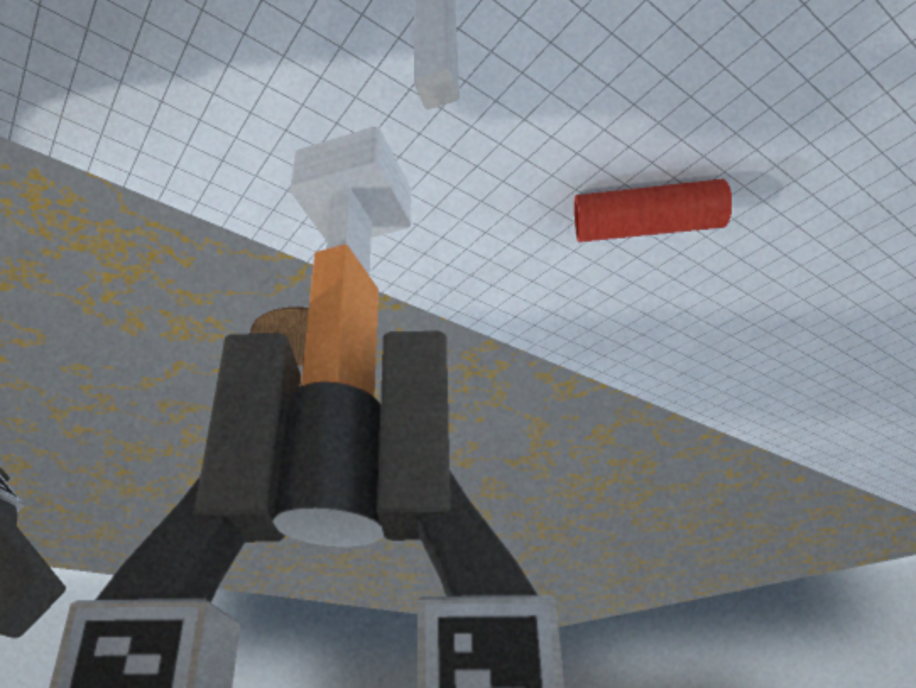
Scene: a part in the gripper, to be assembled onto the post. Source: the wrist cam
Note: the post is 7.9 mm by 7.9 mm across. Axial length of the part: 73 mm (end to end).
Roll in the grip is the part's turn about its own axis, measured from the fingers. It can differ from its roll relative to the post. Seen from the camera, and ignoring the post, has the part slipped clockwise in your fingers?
No
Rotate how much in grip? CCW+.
-19°
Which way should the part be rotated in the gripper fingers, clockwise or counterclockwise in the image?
Clockwise
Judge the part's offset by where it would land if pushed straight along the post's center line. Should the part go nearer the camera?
Yes
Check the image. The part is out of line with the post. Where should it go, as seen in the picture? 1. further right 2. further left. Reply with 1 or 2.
1
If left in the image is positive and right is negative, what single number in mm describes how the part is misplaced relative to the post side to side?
+16.3 mm
